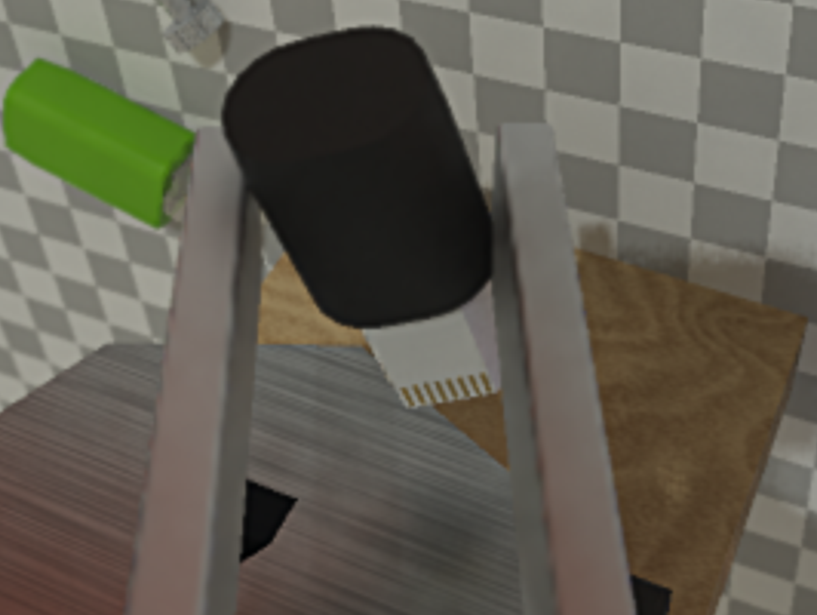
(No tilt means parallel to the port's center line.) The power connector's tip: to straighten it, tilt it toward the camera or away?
Toward, by 5.6°.
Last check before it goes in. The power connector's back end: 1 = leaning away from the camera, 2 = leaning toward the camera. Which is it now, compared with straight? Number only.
2
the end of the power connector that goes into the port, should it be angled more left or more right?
left
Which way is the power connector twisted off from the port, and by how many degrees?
Counterclockwise, 26.5°
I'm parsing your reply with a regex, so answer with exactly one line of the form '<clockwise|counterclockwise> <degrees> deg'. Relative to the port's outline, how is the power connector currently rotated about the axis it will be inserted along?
counterclockwise 26.5 deg
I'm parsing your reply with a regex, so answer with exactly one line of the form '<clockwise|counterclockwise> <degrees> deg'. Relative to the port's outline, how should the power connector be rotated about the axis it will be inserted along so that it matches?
clockwise 26.5 deg
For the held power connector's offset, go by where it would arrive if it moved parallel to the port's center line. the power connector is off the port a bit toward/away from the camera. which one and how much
away, 3 mm
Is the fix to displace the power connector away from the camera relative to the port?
No
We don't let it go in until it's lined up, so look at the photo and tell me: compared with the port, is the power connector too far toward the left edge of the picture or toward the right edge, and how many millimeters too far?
Toward the right edge, 24 mm
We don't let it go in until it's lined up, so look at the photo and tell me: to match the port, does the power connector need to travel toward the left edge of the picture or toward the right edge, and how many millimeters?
Toward the left edge, 24 mm
